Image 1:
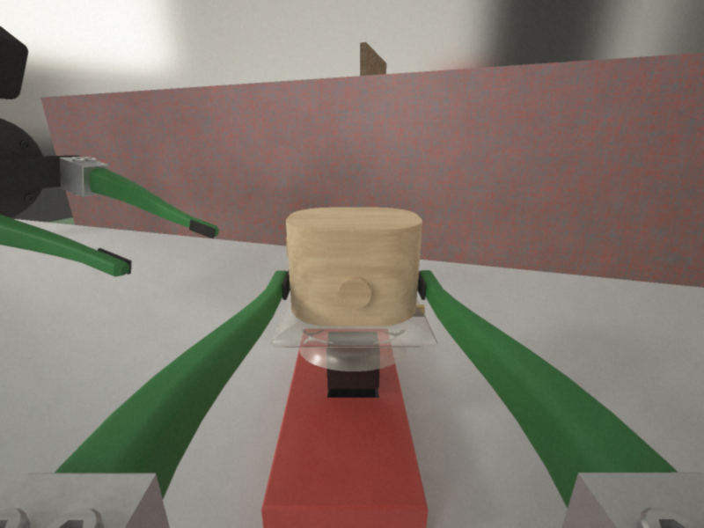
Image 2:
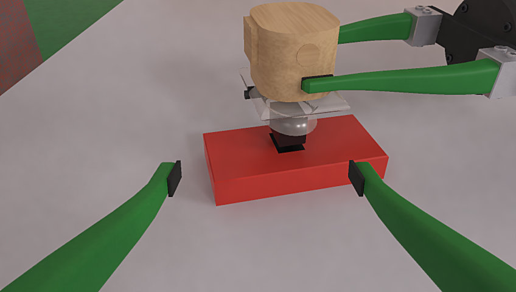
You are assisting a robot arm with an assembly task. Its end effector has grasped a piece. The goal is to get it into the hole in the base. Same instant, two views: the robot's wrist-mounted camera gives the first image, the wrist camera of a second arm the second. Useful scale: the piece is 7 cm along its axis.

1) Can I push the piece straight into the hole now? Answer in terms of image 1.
Yes. It's lined up and straight, so push it straight in.
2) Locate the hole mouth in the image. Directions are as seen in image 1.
(352, 384)
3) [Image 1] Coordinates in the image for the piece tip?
(352, 376)
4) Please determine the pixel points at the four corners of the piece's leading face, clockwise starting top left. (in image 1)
(330, 366), (374, 366), (377, 388), (328, 389)
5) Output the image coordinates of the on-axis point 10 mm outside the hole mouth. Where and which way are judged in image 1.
(352, 365)
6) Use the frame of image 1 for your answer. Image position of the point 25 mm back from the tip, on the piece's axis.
(353, 325)
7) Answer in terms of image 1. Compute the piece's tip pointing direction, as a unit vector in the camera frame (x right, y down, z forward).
[0.00, 0.95, 0.33]
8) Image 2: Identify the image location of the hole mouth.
(286, 141)
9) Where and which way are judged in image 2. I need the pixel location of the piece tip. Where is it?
(286, 135)
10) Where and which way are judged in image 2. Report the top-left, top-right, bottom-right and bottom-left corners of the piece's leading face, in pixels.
(270, 128), (293, 125), (304, 143), (279, 147)
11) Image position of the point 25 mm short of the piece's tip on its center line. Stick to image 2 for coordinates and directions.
(288, 98)
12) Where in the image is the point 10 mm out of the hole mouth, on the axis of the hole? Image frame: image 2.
(287, 127)
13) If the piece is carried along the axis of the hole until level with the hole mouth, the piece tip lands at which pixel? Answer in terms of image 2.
(286, 141)
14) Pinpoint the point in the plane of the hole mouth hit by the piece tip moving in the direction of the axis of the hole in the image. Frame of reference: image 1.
(352, 384)
